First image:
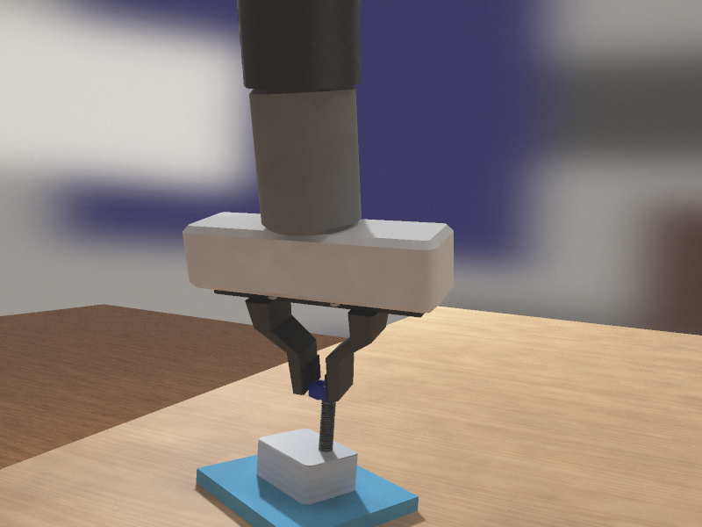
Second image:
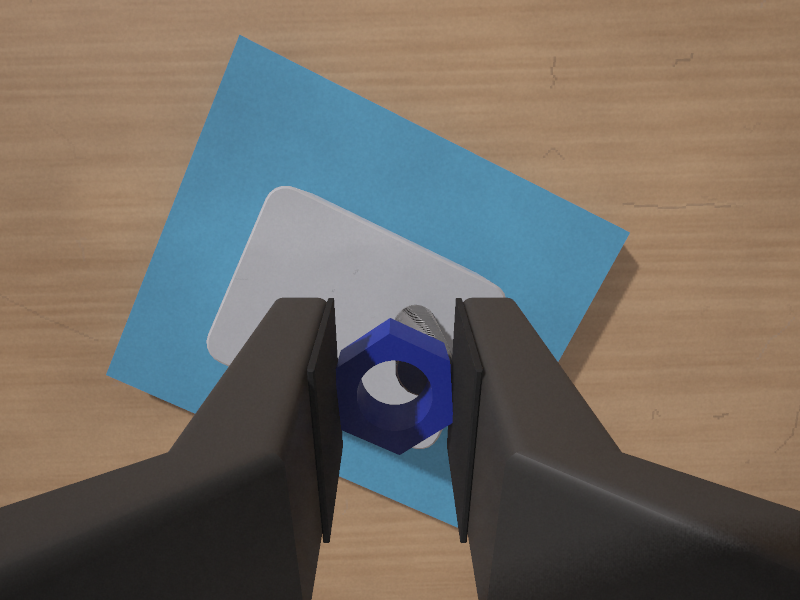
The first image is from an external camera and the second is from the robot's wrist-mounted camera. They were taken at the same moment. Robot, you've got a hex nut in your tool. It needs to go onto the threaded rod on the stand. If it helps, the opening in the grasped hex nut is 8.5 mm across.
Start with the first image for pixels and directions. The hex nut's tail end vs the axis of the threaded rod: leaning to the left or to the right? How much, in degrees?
left, 1.9°
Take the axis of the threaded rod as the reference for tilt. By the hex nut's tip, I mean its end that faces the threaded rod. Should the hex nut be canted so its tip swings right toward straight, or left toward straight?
Left
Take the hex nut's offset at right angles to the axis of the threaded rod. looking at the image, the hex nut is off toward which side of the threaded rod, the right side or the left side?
the left side
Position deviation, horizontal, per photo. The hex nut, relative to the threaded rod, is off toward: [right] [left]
Left
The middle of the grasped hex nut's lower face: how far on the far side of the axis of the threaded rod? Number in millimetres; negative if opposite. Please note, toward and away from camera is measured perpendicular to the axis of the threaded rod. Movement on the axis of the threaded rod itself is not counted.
2
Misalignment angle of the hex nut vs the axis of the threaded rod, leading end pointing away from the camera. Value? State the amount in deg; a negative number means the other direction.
3.2
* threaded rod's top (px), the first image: [328, 400]
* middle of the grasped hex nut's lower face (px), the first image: [322, 396]
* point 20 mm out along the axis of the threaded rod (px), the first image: [331, 363]
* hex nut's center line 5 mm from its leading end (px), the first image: [322, 386]
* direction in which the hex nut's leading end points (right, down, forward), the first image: [-0.04, 0.99, 0.11]
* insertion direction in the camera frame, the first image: [-0.07, 1.00, 0.05]
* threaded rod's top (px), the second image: [425, 369]
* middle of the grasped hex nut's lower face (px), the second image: [394, 373]
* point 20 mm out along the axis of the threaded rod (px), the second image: [441, 438]
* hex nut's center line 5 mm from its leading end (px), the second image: [394, 389]
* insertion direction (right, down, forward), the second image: [-0.01, -0.17, 0.98]
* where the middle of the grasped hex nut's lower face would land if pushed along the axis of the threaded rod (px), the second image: [394, 369]
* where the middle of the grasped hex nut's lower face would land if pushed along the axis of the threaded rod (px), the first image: [322, 399]
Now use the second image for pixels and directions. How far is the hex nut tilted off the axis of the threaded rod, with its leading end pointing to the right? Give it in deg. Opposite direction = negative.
0.9
